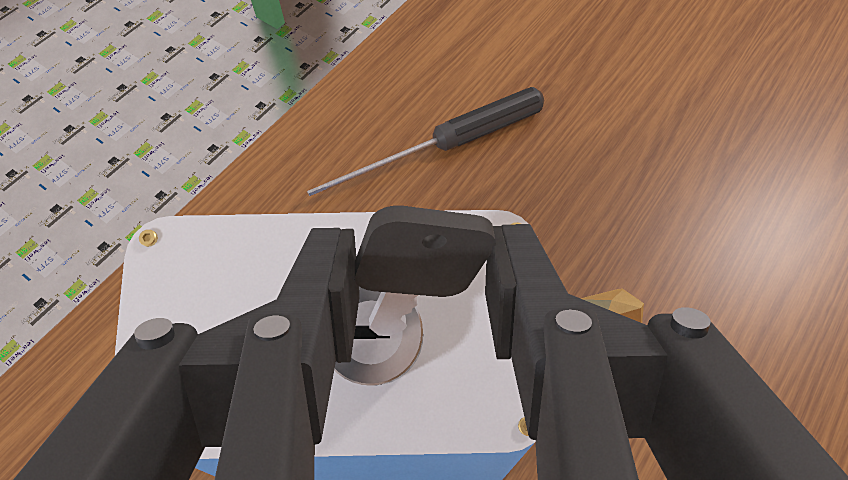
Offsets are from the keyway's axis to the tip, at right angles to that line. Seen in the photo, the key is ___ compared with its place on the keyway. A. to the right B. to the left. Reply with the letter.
A
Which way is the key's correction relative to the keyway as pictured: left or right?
Left
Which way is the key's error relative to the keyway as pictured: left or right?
Right
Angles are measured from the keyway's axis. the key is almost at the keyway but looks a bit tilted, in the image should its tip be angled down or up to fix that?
its tip should be angled up.
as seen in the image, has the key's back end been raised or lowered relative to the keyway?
it's been raised.
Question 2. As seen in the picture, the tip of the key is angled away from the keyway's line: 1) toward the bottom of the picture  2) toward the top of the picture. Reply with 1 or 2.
1
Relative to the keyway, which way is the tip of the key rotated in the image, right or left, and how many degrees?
Left, 16.6 degrees
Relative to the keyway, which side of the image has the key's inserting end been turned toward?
Left
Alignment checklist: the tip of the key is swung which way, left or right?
left
